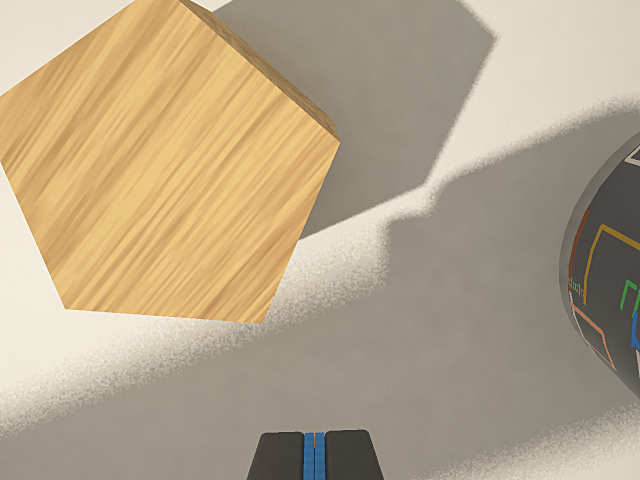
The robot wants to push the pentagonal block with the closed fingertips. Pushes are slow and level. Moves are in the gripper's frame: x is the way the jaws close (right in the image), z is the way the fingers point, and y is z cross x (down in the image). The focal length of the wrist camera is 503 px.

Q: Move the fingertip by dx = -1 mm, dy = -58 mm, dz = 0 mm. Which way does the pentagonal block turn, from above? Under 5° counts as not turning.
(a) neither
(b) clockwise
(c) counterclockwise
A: c
